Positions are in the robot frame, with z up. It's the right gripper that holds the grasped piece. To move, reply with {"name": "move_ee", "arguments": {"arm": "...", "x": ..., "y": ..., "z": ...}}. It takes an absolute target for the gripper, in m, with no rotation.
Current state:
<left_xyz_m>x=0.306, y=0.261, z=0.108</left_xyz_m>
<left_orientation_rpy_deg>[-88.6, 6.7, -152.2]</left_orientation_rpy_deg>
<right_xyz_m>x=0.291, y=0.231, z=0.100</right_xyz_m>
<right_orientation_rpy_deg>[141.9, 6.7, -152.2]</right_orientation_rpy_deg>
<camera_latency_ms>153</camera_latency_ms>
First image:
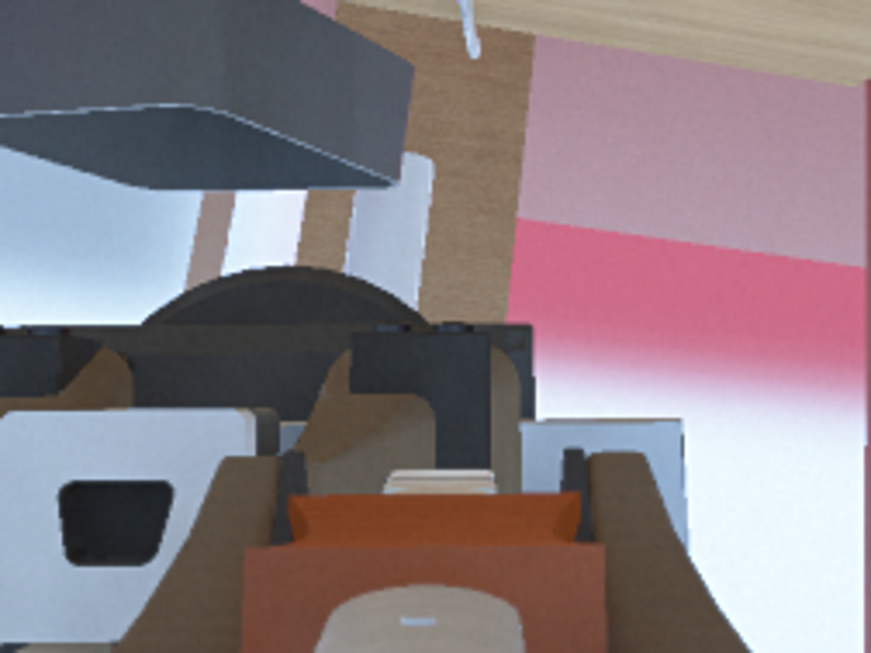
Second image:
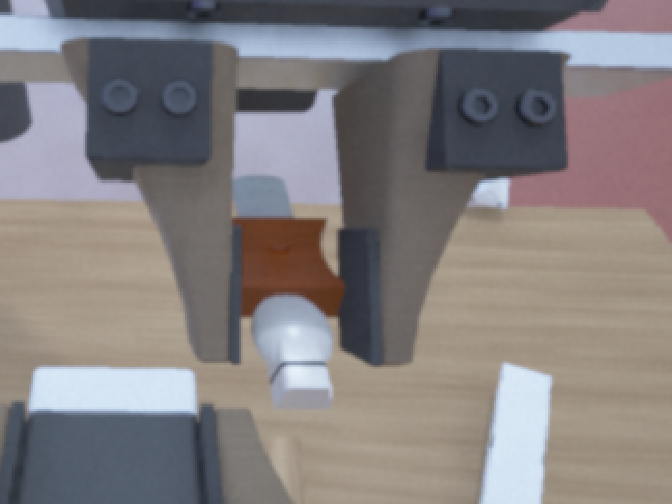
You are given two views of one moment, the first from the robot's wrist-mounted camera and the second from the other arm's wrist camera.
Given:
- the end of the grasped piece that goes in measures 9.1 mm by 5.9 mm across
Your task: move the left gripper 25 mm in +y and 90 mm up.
{"name": "move_ee", "arguments": {"arm": "left", "x": 0.306, "y": 0.286, "z": 0.198}}
